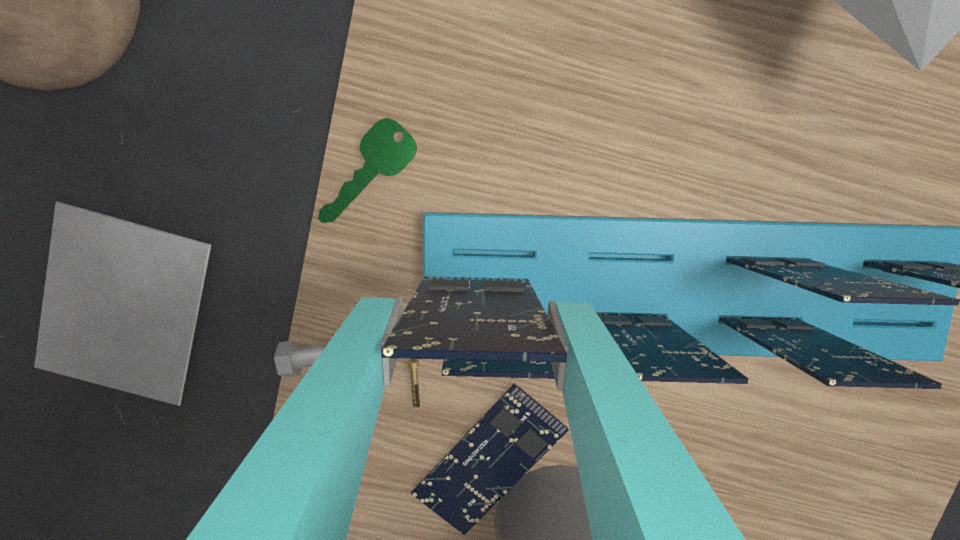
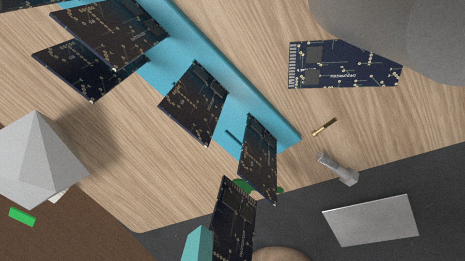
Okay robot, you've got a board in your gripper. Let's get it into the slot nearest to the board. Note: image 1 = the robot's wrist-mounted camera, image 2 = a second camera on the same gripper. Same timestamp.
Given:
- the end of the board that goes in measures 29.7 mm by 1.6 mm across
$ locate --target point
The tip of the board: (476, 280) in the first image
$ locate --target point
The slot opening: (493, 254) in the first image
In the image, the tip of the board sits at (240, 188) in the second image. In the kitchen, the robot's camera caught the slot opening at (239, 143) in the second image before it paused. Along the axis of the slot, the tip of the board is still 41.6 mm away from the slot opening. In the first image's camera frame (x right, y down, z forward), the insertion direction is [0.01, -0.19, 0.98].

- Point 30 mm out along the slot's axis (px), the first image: (497, 269)
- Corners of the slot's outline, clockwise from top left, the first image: (453, 250), (535, 252), (534, 257), (452, 255)
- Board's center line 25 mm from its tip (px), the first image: (475, 299)
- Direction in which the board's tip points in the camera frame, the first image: [0.01, -0.17, 0.99]
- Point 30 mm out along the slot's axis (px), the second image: (234, 170)
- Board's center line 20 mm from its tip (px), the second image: (235, 215)
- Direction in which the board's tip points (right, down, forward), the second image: [0.16, -0.57, 0.80]
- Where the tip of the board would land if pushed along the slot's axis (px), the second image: (246, 147)
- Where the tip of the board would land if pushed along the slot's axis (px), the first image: (476, 256)

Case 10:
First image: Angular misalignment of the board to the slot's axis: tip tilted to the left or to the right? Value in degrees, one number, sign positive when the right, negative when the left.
0

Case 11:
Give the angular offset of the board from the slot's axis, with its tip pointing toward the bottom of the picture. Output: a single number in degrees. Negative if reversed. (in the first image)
1

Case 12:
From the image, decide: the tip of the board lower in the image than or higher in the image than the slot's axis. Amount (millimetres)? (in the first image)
1 mm lower

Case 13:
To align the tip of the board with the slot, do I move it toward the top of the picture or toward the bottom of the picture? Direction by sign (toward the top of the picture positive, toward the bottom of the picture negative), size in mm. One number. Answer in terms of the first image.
1

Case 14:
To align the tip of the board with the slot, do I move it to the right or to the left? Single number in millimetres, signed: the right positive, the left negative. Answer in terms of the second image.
-6

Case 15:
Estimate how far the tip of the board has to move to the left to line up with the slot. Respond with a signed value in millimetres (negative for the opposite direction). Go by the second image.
6
